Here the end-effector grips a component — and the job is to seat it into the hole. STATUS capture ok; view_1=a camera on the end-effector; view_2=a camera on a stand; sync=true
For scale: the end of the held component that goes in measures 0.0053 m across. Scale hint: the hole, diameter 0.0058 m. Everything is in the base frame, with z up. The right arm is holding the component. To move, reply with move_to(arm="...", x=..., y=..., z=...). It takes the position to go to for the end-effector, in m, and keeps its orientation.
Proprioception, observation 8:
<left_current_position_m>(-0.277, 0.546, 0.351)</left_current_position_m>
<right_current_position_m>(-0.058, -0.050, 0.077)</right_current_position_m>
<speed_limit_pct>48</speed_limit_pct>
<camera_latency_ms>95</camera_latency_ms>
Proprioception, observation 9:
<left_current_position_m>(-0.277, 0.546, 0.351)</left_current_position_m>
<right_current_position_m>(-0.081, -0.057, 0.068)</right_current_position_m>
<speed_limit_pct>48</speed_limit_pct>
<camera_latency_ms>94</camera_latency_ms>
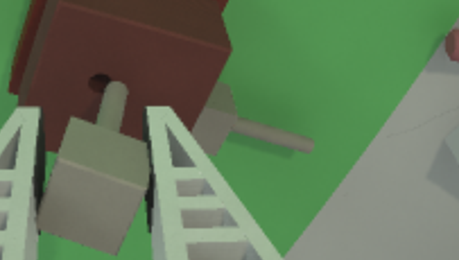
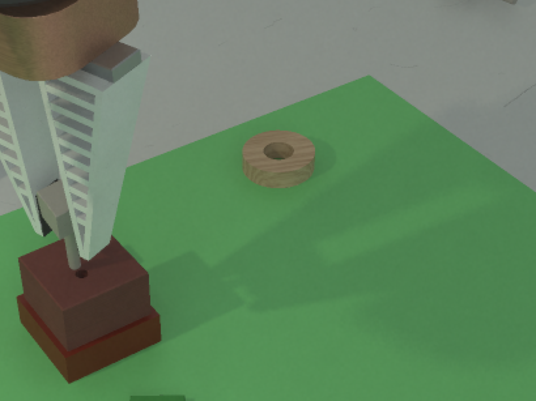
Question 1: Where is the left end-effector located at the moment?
(-0.277, 0.546, 0.351)

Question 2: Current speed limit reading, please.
48%

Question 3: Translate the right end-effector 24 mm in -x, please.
move_to(arm="right", x=-0.105, y=-0.057, z=0.068)

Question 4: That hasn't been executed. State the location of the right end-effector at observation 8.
(-0.058, -0.050, 0.077)
